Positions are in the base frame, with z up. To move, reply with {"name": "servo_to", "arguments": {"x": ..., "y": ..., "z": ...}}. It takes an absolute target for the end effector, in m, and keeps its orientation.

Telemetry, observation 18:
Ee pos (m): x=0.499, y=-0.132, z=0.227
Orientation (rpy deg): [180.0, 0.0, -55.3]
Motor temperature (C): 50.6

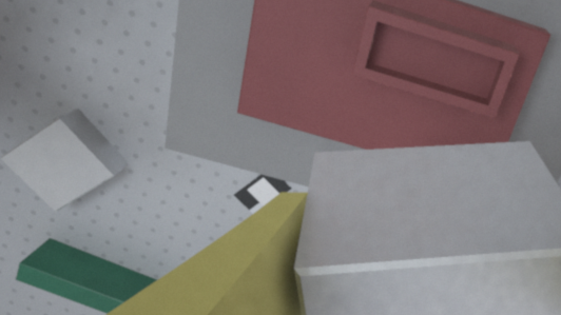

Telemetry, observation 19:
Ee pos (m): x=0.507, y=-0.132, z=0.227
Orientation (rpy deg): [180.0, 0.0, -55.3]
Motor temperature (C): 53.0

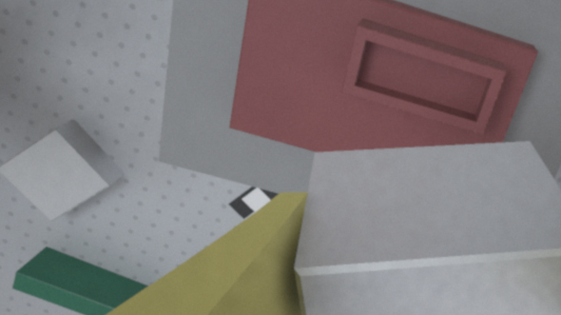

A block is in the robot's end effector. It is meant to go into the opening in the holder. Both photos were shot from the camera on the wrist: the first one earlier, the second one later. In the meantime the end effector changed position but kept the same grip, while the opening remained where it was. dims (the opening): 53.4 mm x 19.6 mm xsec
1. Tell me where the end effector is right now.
x=0.507, y=-0.132, z=0.227
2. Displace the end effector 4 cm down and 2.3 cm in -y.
{"name": "servo_to", "arguments": {"x": 0.507, "y": -0.155, "z": 0.187}}
